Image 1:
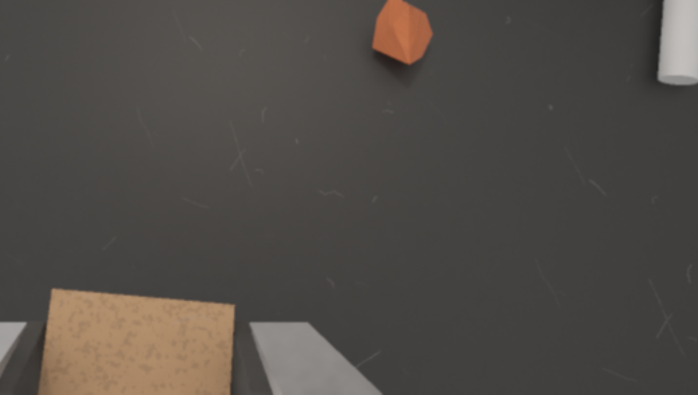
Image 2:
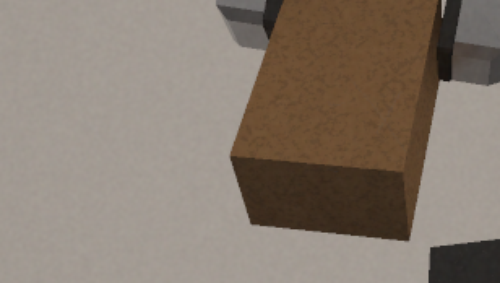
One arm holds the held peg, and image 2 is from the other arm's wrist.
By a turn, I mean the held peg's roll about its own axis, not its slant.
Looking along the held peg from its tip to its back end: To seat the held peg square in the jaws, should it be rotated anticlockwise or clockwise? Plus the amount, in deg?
5° clockwise
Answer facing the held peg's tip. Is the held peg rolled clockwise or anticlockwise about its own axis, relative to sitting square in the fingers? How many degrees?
5° anticlockwise
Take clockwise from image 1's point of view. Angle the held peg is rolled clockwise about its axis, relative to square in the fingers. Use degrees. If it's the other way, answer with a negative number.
5
